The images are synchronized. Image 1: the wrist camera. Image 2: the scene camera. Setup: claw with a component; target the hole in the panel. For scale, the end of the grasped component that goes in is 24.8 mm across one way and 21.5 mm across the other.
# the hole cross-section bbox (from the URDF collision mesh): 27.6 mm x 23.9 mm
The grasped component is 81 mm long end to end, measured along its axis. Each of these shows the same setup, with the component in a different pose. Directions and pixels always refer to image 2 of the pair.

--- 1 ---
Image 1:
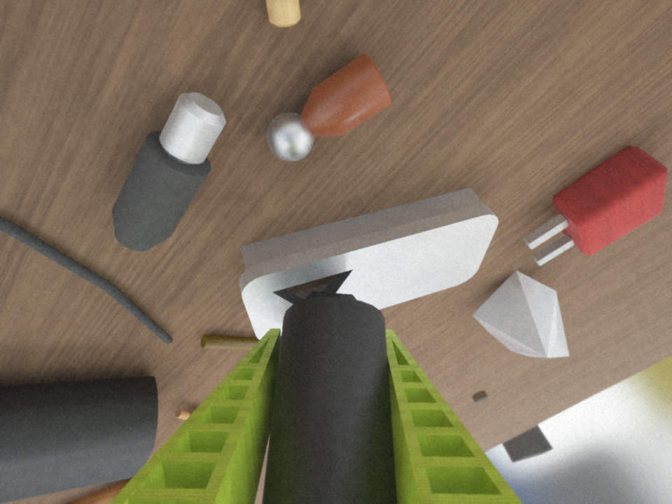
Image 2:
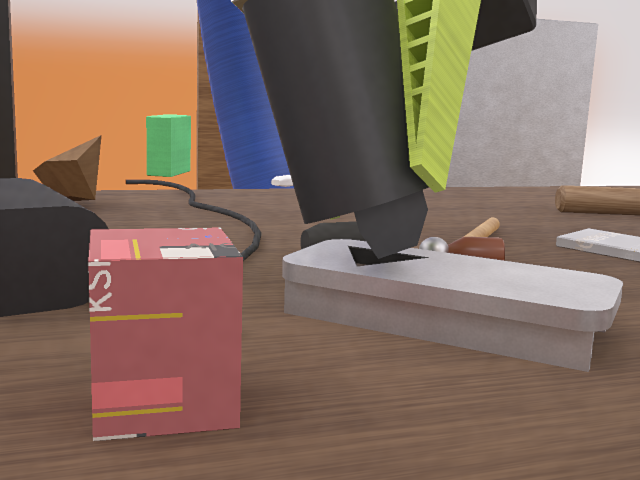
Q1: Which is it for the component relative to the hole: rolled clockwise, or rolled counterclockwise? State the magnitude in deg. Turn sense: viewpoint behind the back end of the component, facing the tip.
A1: clockwise, 7°
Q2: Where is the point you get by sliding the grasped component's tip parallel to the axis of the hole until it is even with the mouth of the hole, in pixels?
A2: [390, 259]
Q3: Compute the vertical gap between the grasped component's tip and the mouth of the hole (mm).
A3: 2.3 mm

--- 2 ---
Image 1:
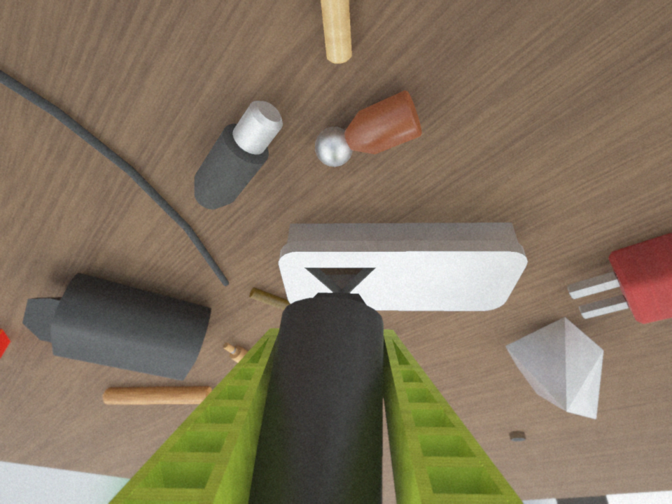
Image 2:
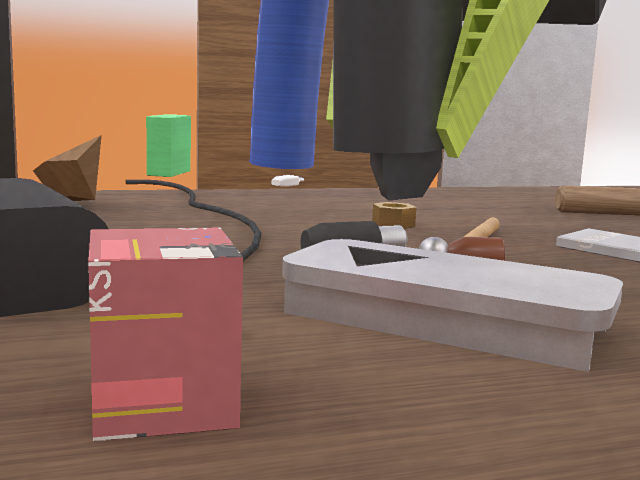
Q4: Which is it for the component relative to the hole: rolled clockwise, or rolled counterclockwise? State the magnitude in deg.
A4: counterclockwise, 1°
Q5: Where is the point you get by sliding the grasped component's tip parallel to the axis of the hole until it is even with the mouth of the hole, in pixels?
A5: [394, 249]
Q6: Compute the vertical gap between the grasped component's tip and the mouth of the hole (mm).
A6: 17.2 mm

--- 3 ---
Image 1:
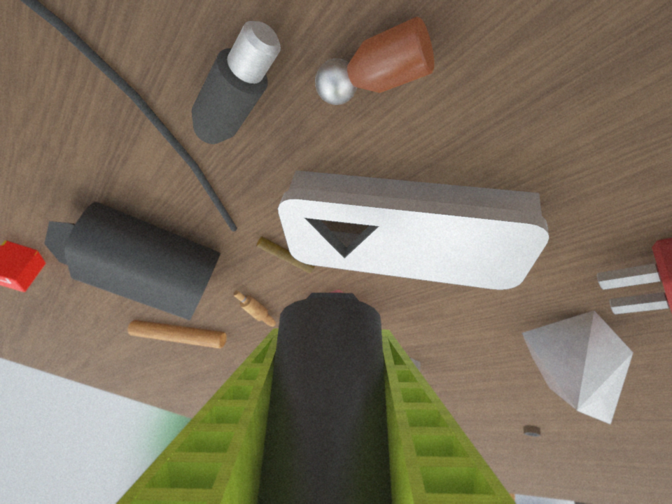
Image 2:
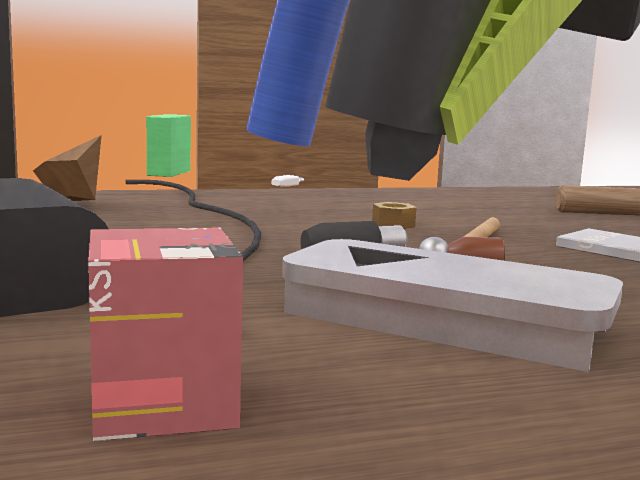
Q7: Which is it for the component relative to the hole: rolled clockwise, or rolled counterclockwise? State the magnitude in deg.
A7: clockwise, 3°
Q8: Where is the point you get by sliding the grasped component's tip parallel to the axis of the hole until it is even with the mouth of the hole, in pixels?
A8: [377, 258]
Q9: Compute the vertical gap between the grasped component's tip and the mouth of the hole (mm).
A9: 26.2 mm
